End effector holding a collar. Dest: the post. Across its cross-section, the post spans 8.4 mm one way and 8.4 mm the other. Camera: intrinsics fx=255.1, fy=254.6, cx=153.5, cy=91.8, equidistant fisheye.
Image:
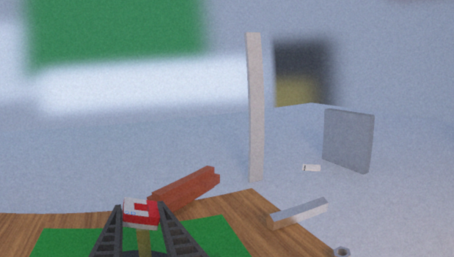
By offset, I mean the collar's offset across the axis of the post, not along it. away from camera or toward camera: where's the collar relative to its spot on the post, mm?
toward camera, 2.0 mm

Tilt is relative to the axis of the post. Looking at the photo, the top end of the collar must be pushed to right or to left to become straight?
left

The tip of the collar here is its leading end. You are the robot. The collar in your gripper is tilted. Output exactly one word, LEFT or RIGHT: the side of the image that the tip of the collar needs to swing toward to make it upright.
RIGHT

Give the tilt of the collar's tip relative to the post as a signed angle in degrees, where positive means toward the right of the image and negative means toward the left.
-15°

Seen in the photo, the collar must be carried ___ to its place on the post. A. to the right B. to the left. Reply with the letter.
A

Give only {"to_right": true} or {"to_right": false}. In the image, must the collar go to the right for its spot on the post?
{"to_right": true}
